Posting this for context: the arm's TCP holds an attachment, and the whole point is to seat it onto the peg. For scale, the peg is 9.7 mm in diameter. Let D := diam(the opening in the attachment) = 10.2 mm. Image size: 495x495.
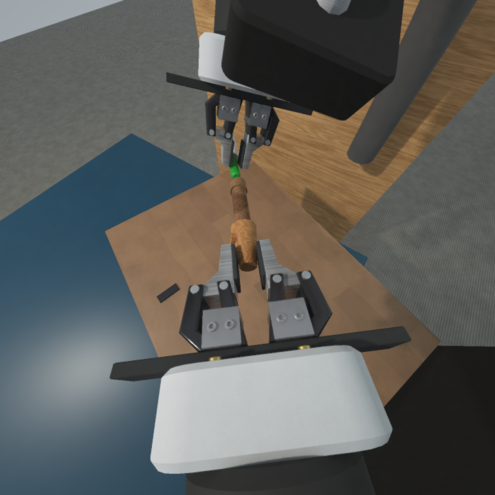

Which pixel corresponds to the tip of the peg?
(236, 177)
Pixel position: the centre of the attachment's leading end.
(237, 184)
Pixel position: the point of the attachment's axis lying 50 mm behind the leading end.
(243, 224)
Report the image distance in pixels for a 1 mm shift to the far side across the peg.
0.9
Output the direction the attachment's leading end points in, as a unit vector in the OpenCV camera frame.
[-0.10, -0.78, 0.62]
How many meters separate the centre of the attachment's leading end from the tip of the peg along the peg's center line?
0.0272 m
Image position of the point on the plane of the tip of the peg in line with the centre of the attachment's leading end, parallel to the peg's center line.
(234, 167)
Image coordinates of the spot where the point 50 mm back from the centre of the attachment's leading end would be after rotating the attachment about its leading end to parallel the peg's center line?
(245, 224)
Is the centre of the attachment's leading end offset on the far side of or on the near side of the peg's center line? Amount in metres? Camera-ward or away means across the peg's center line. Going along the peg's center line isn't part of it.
near side, 0.0108 m
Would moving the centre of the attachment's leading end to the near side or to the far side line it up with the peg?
far side
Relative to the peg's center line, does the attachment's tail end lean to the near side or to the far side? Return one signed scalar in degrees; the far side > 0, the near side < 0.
-1
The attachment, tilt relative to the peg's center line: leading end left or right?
right
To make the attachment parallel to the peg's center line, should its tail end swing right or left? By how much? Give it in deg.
right, 2°
